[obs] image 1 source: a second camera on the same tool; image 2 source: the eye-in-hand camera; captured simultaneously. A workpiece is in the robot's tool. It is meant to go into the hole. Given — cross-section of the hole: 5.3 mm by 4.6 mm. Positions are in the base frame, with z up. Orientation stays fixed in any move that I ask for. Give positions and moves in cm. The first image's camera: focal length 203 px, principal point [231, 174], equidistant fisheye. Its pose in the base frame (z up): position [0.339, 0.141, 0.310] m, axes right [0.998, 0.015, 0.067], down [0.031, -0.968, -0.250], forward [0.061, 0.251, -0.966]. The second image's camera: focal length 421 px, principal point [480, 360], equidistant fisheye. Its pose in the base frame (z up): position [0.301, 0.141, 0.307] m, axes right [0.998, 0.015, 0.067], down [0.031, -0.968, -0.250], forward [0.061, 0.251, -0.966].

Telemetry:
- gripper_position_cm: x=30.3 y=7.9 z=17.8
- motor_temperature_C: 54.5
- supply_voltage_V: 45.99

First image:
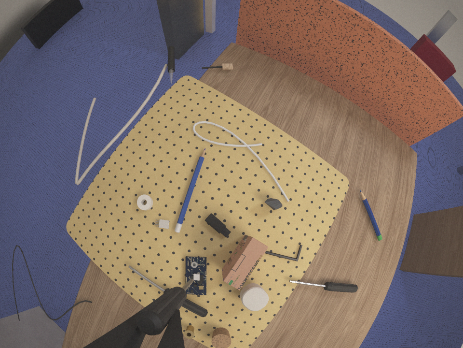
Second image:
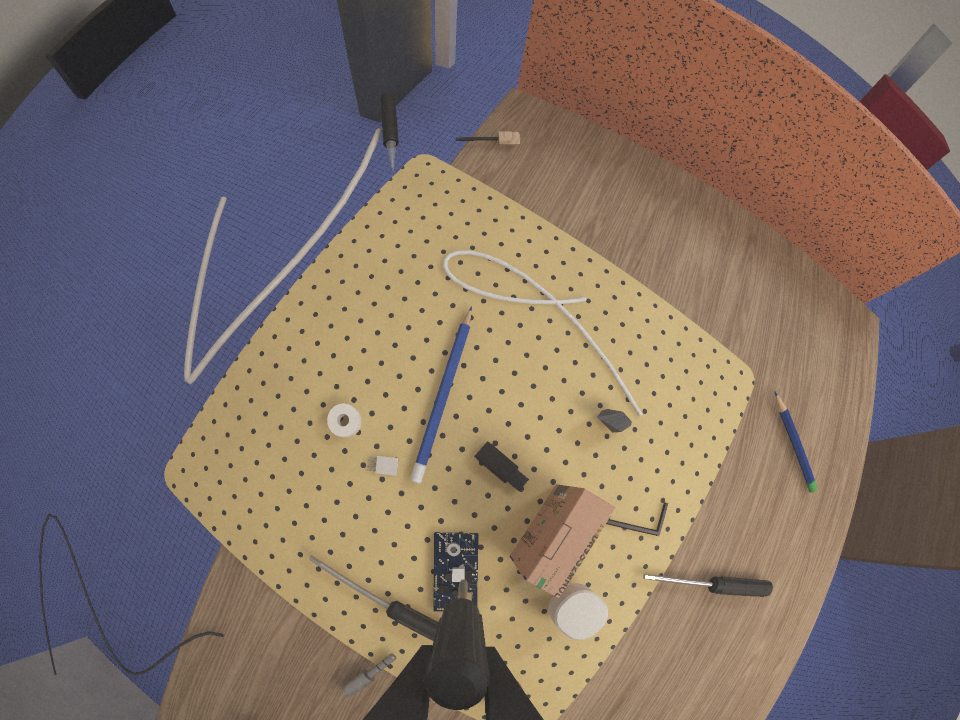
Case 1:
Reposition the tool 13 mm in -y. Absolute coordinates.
x=30.3 y=6.6 z=17.8
